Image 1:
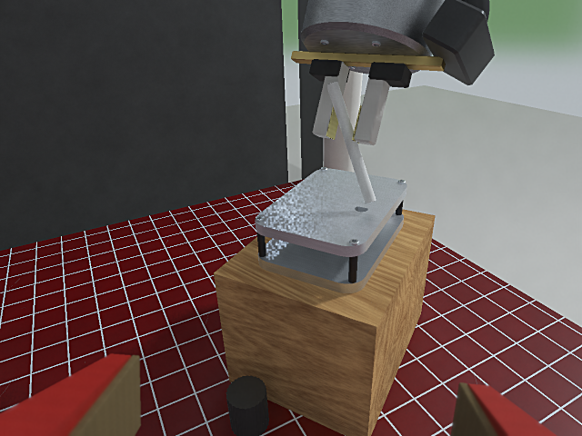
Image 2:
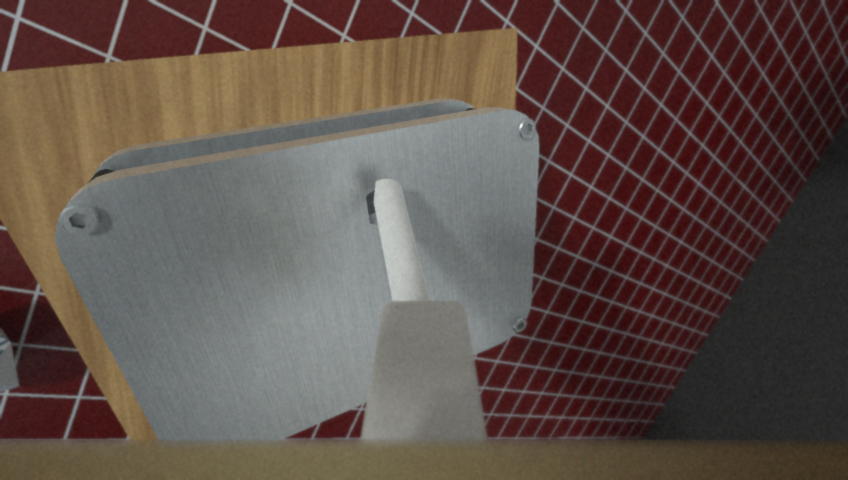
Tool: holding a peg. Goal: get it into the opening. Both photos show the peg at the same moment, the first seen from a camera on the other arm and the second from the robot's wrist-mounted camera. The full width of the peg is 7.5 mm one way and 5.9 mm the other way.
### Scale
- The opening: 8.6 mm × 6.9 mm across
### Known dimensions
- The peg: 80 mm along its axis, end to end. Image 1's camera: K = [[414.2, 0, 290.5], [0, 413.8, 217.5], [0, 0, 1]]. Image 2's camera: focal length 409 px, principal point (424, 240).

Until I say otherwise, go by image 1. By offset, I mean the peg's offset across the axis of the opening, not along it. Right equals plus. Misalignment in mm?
6 mm
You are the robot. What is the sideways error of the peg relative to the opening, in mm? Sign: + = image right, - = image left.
+6 mm
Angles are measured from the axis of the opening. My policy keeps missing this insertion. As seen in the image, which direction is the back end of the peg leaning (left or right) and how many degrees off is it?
Left, 21 degrees
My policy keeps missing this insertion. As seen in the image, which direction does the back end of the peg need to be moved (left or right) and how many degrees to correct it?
Right, 21 degrees
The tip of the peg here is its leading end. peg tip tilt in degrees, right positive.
21
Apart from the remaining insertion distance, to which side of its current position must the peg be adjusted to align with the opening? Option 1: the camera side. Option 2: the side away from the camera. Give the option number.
2
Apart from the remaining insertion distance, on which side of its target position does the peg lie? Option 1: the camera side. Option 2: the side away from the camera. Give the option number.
1
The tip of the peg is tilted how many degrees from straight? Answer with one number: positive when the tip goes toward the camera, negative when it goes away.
+23°
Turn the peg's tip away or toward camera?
away
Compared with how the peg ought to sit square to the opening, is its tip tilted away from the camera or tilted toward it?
Toward it
